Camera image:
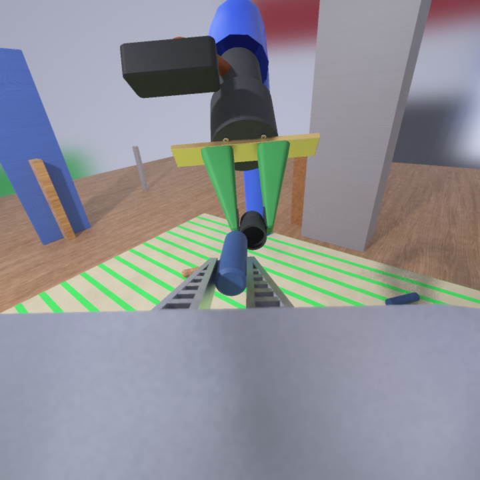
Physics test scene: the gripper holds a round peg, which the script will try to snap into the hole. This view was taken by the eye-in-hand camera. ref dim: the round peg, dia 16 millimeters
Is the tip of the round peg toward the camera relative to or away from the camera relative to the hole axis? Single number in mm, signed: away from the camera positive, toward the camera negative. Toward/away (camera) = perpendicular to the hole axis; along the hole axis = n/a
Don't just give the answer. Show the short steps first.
Tip at (236, 240), hole at (252, 237)
Gap along the axis ≈ 4.8 mm
Pushed straight in, it lands at (236, 237)
Its miss has a component of 0.2 px away from the camera
Scale that way ≈ 1.25 px/mm
Offset = 0.2 / 1.25 = 0.2 mm
Answer: 0.2
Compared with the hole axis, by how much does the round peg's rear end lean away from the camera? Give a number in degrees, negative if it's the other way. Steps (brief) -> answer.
If it were straight, the round peg would be seen about 24° from end-on
It's seen about 20° from end-on
Its rear end leans 24 - 20 = 4° toward the camera, so its tip points away from the camera
Answer: -4
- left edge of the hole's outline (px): (241, 237)
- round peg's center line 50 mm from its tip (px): (231, 273)
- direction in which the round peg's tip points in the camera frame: [0.03, -0.34, 0.94]
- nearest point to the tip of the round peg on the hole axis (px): (253, 240)
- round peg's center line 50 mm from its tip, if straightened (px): (232, 279)
